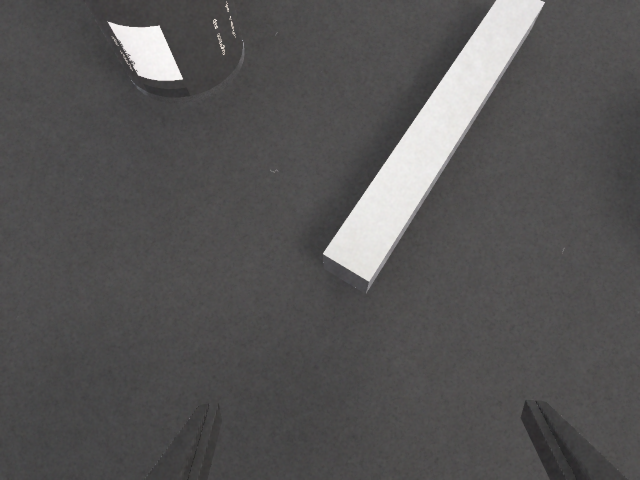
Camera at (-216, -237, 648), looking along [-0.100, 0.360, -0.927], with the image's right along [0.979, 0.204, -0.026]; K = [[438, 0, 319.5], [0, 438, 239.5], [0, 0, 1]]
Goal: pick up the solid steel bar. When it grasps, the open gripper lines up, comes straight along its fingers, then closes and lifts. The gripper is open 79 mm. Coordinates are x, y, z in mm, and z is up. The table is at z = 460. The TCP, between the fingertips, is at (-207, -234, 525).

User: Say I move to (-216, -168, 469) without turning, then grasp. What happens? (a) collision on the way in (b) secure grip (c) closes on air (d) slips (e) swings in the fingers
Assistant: e
